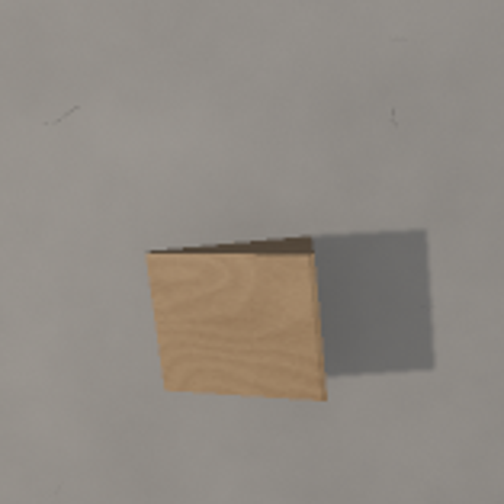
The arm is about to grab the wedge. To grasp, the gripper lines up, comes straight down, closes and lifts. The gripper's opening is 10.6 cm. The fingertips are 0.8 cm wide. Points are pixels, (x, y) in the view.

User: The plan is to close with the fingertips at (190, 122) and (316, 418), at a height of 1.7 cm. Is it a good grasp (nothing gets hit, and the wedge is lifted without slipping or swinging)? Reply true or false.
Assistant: true
